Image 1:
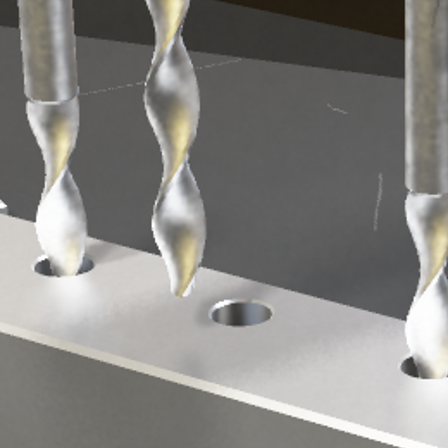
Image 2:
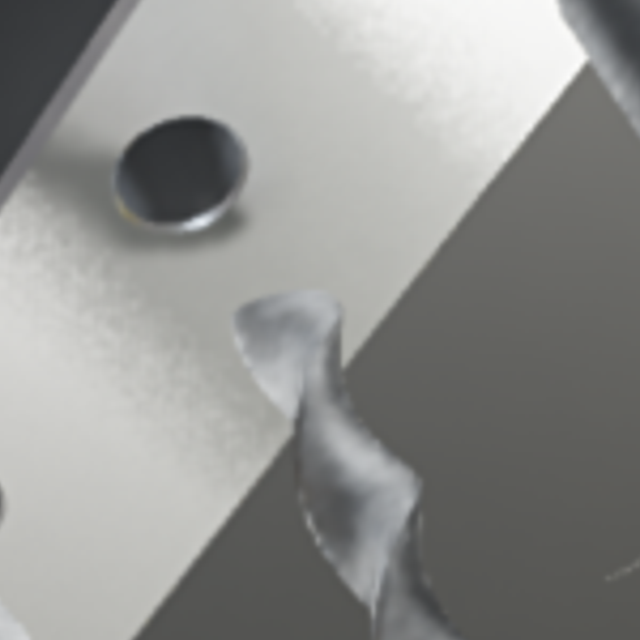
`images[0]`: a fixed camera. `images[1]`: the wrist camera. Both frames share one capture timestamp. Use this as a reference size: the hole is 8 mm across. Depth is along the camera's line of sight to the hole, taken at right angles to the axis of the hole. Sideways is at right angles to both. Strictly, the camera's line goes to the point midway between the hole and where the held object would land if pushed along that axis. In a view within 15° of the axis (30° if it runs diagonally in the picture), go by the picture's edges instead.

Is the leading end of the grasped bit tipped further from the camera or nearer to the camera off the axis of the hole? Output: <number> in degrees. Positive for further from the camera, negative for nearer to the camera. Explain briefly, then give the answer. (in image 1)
Leading end at (182, 286)
30 mm back along its center line: (170, 69)
If it were straight, that would be at (172, 70)
The difference has a component of 0.9 px further from the camera
At about 2.61 px/mm, that's 0.9 / 2.61 = 0.3 mm
Its rear end leans asin(0.3 / 30) = 1° that way, so its leading end points nearer to the camera
Final answer: -1

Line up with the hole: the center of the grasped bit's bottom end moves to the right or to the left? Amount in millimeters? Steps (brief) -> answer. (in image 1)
Leading end at (182, 286), hole at (241, 312)
Gap along the axis ≈ 6.3 mm
Pushed straight in, it lands at (184, 329)
Its miss has a component of 57.7 px to the left
Scale that way ≈ 7.69 px/mm
Offset = 57.7 / 7.69 = 7.5 mm
Final answer: Right, 7.5 mm

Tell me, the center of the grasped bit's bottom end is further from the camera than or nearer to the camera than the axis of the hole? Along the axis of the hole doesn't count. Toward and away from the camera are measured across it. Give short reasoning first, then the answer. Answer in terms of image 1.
Image 1: leading end at (182, 286), hole at (241, 312)
Image 2: leading end at (283, 311), hole at (180, 175)
Let g be the gap along the axis, d the offset away from image 1's camera, and s the offset to the right in image 1
s ≈ -7.5 mm
In image 1 it looks 3.7 mm out along the axis: 0.9 g + 0.43 d + 0.01 s = 3.7
In image 2 it looks 2.5 mm across the axis (right is positive): -0.97 d + 0.25 s = 2.5
Solving: g = 6.3 mm, d = -4.5 mm
Final answer: Nearer
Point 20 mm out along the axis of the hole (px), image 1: (236, 175)
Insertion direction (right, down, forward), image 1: [-0.07, 0.91, 0.41]
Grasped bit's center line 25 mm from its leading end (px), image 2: (393, 571)
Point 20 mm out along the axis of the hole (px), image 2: (259, 361)
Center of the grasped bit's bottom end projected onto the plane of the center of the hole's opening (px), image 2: (258, 255)
